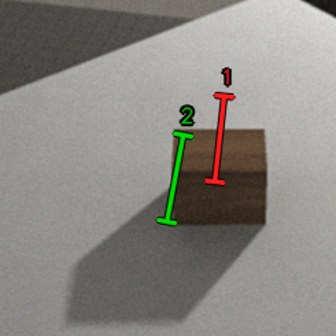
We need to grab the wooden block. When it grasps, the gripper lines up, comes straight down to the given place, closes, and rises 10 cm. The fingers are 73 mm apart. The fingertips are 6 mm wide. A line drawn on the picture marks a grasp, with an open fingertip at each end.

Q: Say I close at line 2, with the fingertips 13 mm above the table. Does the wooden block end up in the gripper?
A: Yes.
